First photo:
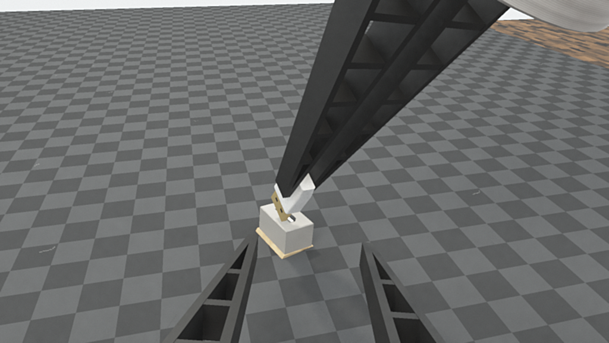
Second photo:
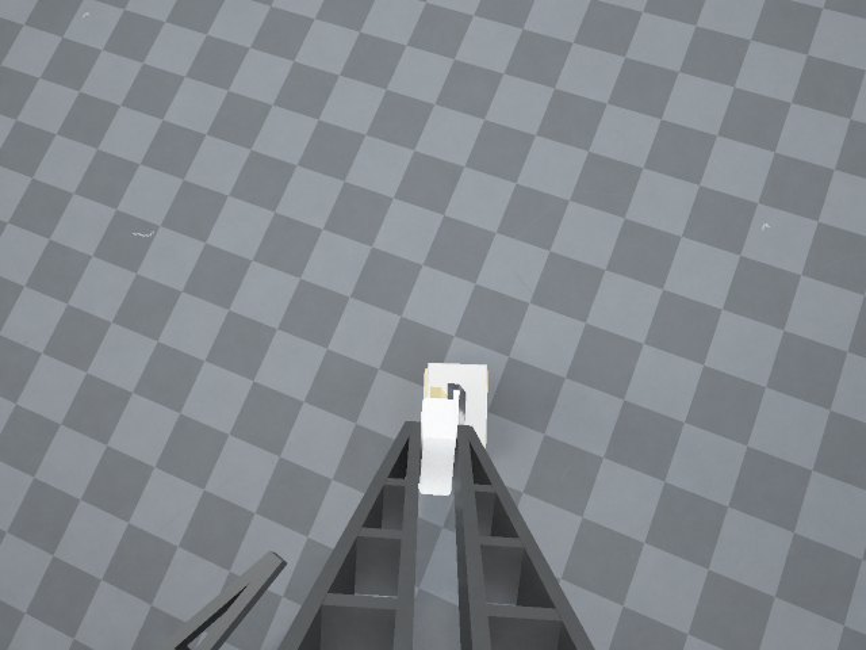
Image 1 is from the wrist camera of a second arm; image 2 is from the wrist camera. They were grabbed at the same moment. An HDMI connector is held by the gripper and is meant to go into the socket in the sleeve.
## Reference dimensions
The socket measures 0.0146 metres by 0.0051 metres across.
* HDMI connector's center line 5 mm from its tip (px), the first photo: (283, 203)
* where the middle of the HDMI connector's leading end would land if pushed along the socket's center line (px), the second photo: (437, 414)
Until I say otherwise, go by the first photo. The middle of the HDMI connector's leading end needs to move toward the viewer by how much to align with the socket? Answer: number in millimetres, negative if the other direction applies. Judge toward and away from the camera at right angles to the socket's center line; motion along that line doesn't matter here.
-3.6
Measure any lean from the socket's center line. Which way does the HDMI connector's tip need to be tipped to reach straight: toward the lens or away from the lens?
Toward the lens, by 25°.
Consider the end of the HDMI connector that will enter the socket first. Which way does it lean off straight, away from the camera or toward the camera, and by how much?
Away from the camera, 25°
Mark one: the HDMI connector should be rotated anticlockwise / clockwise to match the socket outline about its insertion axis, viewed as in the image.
anticlockwise
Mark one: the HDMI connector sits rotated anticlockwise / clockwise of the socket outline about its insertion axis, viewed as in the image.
clockwise
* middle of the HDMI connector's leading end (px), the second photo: (436, 412)
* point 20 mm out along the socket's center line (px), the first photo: (289, 179)
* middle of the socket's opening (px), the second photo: (455, 410)
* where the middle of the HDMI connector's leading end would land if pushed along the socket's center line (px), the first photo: (279, 217)
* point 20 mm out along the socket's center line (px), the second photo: (455, 401)
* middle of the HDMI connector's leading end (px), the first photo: (279, 208)
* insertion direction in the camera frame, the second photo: [0.04, 0.24, 0.97]
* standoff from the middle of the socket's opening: 5.3 mm
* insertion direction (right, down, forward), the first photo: [-0.08, 0.89, 0.44]
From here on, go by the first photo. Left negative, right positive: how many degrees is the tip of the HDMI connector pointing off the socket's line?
-19°
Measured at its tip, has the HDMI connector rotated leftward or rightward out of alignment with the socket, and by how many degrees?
Leftward, 19°
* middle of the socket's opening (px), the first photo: (286, 214)
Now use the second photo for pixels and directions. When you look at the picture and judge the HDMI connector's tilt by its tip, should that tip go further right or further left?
The tip should go further right.
